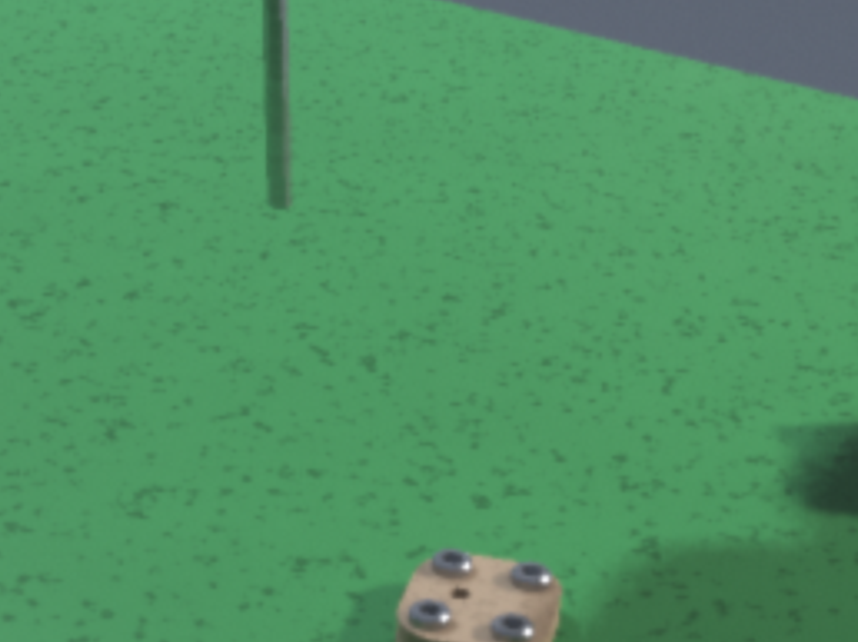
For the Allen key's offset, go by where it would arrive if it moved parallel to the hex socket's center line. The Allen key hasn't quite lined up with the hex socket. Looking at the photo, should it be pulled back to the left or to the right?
It should be pulled back to the right.

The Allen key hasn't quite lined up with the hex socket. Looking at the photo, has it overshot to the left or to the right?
It has overshot to the left.

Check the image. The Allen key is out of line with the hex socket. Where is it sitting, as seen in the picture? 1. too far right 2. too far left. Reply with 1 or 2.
2

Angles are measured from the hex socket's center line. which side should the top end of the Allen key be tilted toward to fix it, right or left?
right

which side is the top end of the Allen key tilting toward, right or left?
left

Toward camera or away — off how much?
4.8 mm away from the camera.

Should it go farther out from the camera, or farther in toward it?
Farther in toward the camera, 4.8 mm.
